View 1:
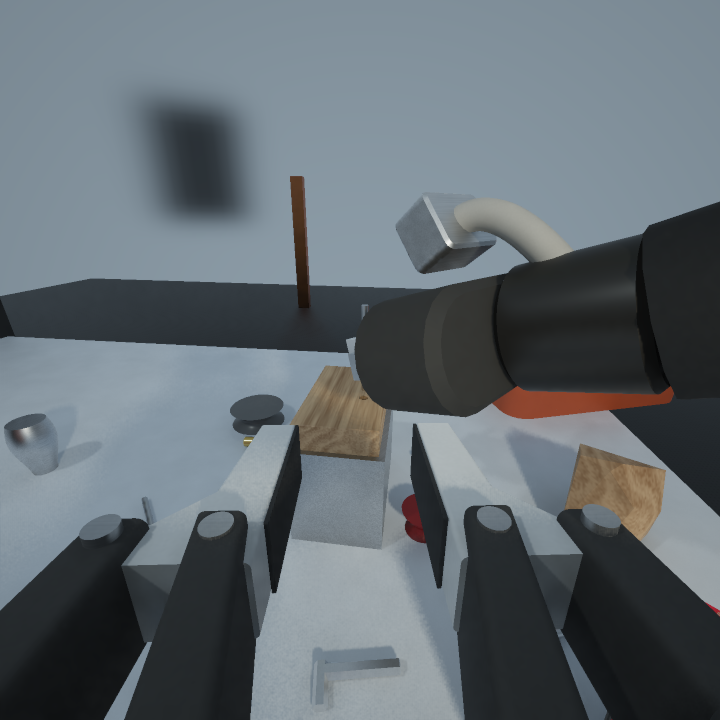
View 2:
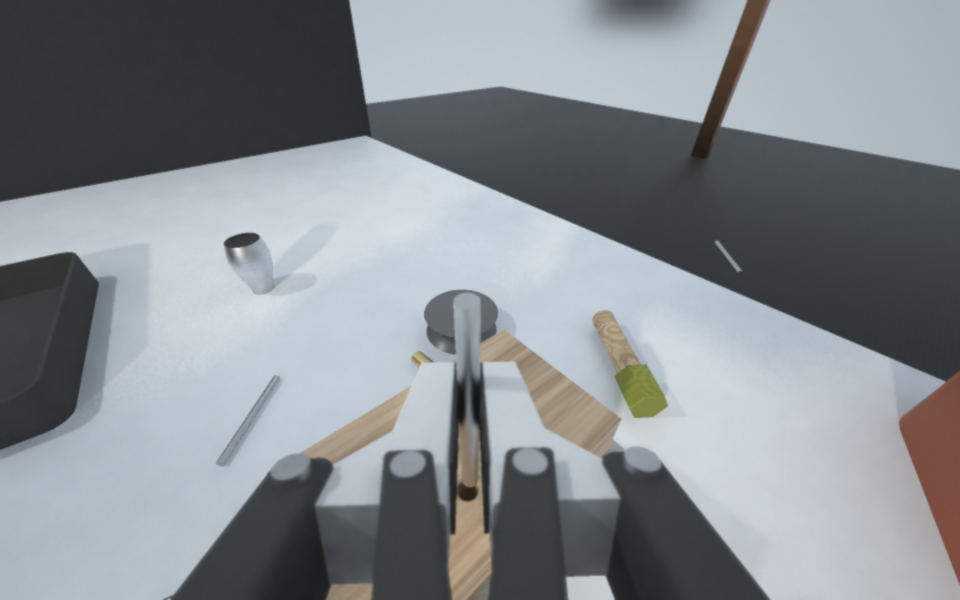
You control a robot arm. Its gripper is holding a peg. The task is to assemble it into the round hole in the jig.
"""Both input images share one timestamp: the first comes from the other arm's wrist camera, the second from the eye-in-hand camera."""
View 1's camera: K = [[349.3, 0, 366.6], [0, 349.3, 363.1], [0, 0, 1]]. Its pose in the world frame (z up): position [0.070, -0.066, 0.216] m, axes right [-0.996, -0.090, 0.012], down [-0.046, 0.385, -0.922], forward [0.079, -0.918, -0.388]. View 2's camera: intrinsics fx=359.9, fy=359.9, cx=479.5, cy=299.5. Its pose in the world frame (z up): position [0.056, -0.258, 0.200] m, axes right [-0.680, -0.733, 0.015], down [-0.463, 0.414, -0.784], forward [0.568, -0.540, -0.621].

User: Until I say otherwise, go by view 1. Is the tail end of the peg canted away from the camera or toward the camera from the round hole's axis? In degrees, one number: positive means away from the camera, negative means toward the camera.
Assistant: 0
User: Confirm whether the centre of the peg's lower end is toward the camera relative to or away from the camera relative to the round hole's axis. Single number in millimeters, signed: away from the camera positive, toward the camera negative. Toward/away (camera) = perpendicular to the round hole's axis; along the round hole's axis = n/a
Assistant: +0.4
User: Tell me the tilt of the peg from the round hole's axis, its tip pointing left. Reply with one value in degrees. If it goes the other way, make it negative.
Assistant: 0
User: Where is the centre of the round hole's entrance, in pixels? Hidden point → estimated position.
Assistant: (363, 397)
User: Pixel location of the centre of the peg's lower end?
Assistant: (364, 389)
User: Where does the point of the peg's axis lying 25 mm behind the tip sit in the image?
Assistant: (364, 357)
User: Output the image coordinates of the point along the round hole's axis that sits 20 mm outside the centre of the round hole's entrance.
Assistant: (364, 372)
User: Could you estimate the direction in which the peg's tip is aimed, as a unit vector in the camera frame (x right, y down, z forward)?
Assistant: [-0.01, 0.92, 0.39]
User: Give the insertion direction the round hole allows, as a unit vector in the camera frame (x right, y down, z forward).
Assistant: [-0.01, 0.92, 0.39]
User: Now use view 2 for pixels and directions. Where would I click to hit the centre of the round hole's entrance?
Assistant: (468, 489)
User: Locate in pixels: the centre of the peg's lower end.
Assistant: (470, 478)
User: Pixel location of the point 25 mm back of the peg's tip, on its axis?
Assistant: (469, 426)
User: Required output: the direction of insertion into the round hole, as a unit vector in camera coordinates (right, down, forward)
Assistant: [-0.01, 0.78, 0.62]
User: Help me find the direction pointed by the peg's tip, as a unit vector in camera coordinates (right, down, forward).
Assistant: [-0.01, 0.78, 0.62]
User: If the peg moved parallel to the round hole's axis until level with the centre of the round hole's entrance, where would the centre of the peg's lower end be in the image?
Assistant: (470, 489)
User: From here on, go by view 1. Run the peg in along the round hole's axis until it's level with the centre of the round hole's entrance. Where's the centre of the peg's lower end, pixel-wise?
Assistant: (364, 397)
